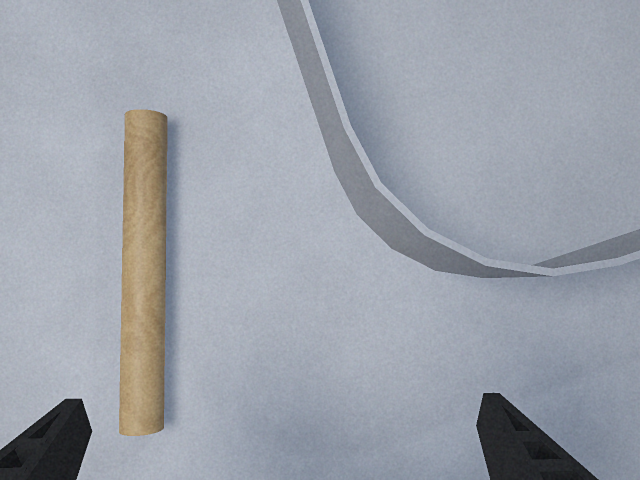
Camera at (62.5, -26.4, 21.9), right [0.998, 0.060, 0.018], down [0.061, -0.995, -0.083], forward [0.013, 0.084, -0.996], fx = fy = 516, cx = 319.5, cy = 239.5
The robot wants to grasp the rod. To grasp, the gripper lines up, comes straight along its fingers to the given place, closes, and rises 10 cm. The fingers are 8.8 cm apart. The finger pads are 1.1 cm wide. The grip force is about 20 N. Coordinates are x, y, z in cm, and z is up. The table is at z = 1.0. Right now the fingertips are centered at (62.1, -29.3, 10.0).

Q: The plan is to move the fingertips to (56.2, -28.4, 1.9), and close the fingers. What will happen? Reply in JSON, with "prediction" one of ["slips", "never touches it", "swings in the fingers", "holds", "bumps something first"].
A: {"prediction": "holds"}

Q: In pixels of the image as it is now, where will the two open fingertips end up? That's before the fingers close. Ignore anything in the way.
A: (25, 327) and (257, 325)

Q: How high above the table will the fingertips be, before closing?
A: 0.9 cm
